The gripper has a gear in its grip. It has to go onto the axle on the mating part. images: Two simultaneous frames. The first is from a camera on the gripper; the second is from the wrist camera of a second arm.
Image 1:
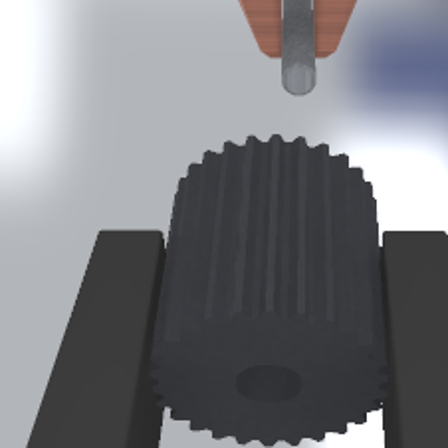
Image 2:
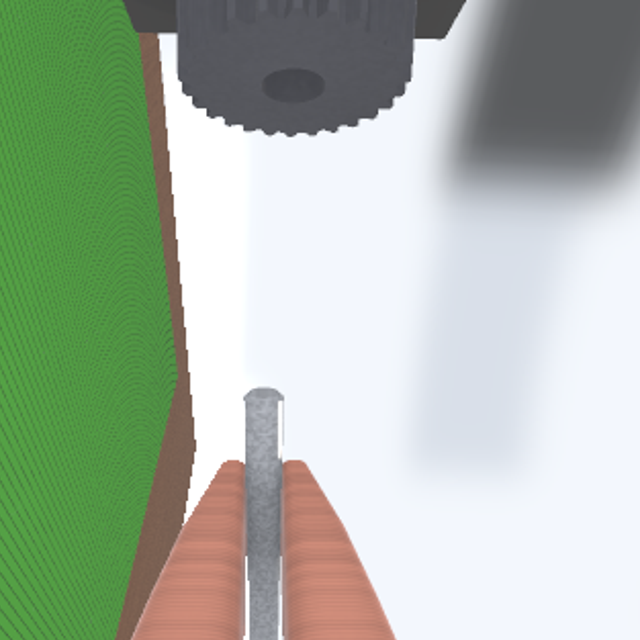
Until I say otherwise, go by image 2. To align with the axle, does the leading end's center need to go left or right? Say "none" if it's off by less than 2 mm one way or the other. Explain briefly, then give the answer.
Leading end at (293, 86), axle at (263, 392)
Gap along the axis ≈ 32.8 mm
Pushed straight on, it lands at (285, 387)
Its miss has a component of 22.0 px right
Scale that way ≈ 7.24 px/mm
Offset = 22.0 / 7.24 = 3.0 mm
Answer: left

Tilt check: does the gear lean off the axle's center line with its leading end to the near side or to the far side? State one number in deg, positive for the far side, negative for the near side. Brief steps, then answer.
If it were straight, the gear would be seen about 97° from end-on
It's seen about 115° from end-on
Its back end leans 115 - 97 = 18° to the far side, so its leading end points to the near side
Answer: -18

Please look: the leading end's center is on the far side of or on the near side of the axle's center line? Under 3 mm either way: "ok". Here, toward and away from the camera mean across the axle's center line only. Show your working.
Image 2: leading end at (293, 86), axle at (263, 392)
Image 1: leading end at (275, 206), axle at (299, 81)
Let g be the gap along the axis, d the offset away from image 2's camera, and s the offset to the right in image 2
s ≈ 3.0 mm
In image 2 it looks 31.4 mm out along the axis: 0.93 g + 0.36 d - 0.01 s = 31.4
In image 1 it looks 14.8 mm out along the axis: 0.4 g + 0.92 d - 0.03 s = 14.8
Solving: g = 33.1 mm, d = 1.8 mm
Answer: ok
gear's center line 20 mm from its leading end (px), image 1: (269, 360)
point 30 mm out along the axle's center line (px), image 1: (301, 179)
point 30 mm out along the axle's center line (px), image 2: (263, 118)
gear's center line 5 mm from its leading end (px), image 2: (294, 29)
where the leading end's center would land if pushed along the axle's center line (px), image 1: (279, 93)
